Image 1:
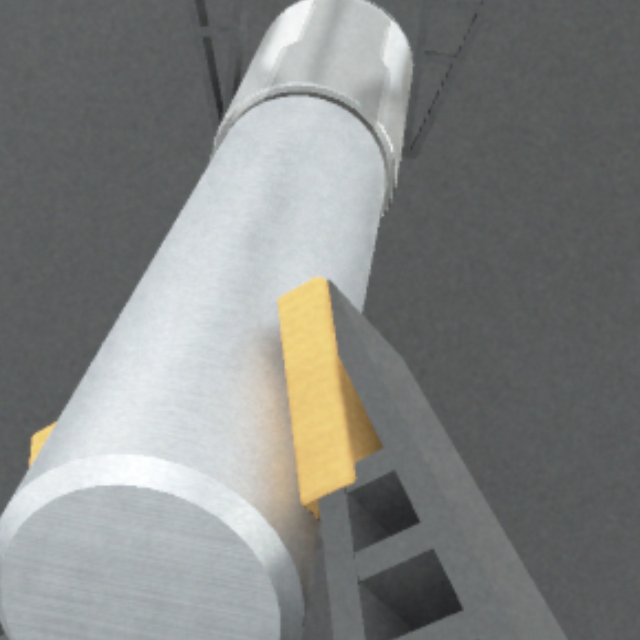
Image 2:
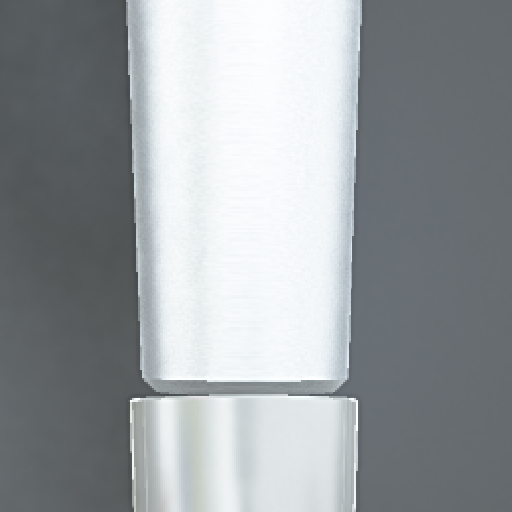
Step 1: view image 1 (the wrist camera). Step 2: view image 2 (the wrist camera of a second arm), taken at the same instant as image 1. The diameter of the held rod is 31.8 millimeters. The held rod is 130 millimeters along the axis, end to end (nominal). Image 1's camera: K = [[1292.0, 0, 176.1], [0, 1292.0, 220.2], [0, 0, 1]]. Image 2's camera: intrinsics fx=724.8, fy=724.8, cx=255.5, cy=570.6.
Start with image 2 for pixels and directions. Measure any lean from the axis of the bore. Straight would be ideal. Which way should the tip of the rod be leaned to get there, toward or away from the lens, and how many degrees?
Toward the lens, 5°
